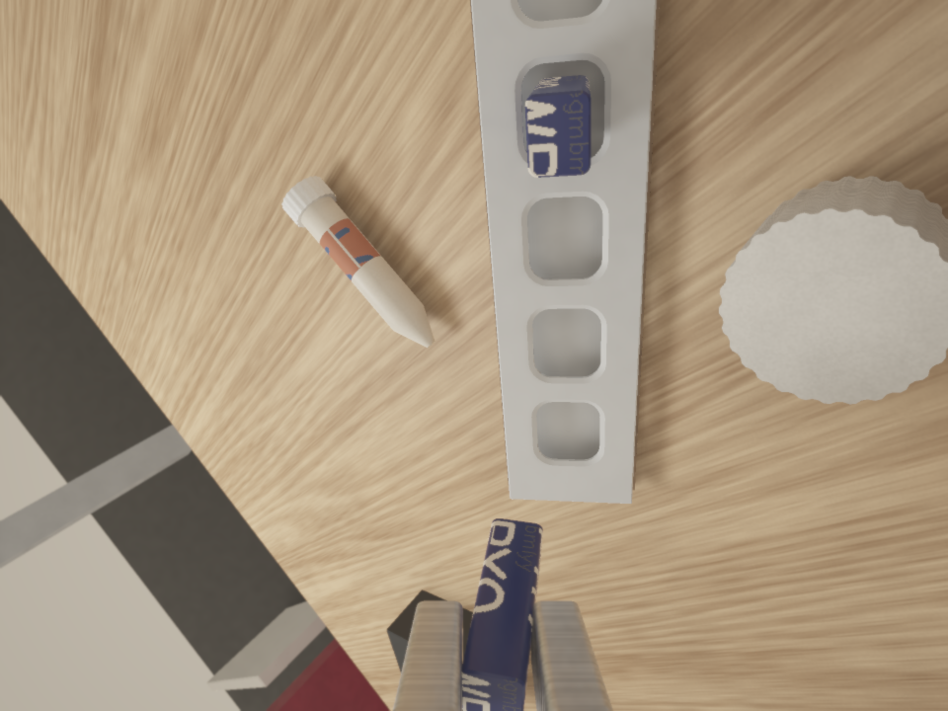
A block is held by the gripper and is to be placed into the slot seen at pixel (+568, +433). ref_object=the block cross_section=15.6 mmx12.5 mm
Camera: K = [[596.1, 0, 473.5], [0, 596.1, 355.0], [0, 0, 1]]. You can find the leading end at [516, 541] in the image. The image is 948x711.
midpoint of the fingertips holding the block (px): [497, 632]
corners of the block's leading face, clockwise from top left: [493, 517], [541, 523], [538, 564], [493, 557]
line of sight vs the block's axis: 50°
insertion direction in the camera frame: [0.16, -0.48, 0.86]
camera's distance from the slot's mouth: 19.2 cm
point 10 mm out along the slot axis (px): [567, 453]
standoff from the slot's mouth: 47.7 mm
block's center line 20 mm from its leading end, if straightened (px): [508, 609]
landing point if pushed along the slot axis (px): [530, 428]
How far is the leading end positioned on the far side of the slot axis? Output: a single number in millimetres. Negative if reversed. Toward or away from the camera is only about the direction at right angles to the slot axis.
-0.7
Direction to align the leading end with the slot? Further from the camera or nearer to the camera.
further
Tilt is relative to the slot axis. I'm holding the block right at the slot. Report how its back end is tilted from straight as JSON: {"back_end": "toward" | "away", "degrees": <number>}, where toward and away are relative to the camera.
{"back_end": "away", "degrees": 3}
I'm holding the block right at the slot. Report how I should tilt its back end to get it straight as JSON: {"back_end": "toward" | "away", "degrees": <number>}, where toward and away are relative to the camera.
{"back_end": "toward", "degrees": 3}
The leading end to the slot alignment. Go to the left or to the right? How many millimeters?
11.8 mm right
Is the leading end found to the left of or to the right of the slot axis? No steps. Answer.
left
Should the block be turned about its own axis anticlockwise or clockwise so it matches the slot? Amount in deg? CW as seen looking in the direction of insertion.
5° anticlockwise
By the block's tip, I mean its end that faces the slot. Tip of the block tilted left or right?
Right
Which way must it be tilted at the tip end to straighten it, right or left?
left
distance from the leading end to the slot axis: 11.8 mm
